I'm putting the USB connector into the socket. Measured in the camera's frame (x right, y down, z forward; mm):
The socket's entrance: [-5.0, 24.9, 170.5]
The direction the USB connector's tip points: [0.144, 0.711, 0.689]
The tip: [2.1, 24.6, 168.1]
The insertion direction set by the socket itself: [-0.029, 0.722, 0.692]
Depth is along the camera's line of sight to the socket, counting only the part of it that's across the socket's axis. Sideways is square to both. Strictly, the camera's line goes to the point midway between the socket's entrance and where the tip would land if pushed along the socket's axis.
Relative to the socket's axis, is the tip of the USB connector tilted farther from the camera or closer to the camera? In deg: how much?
farther, 1 deg
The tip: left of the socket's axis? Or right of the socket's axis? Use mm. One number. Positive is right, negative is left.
+7.1
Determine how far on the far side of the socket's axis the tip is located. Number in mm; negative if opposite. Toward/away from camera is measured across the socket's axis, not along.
-1.4
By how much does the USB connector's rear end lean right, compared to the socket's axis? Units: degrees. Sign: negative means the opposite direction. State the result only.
-10
